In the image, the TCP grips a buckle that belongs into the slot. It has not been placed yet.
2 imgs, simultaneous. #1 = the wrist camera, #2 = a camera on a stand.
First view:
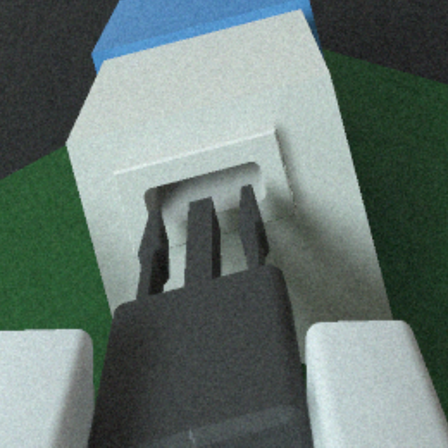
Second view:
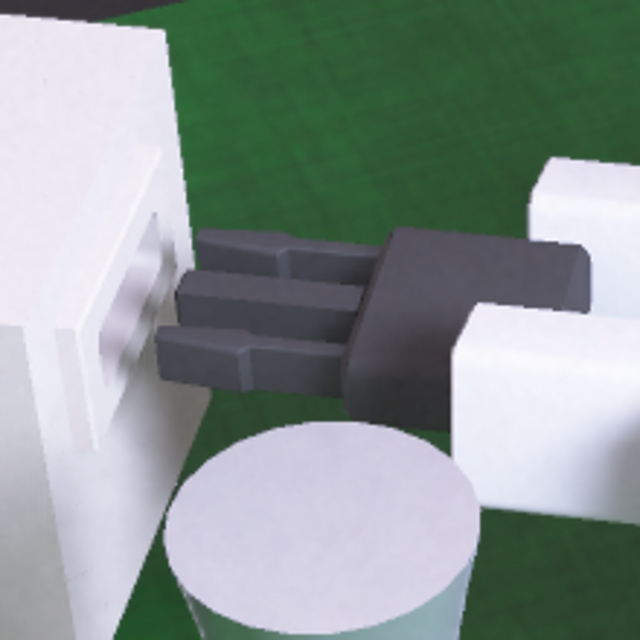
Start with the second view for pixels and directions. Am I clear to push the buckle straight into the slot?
Yes. It's lined up and straight, so slide it straight in.

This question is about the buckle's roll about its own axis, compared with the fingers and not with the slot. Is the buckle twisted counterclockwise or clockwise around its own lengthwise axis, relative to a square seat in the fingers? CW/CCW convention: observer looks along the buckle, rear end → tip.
counterclockwise
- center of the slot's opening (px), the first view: [205, 194]
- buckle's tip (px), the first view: [204, 214]
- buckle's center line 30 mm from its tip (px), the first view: [201, 374]
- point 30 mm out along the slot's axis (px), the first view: [201, 336]
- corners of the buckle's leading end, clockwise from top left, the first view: [148, 211], [251, 183], [260, 216], [157, 244]
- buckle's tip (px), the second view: [180, 303]
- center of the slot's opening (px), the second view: [131, 297]
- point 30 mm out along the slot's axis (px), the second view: [409, 326]
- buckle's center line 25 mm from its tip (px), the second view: [413, 326]
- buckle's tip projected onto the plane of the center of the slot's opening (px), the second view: [131, 297]
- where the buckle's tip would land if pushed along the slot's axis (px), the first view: [205, 194]
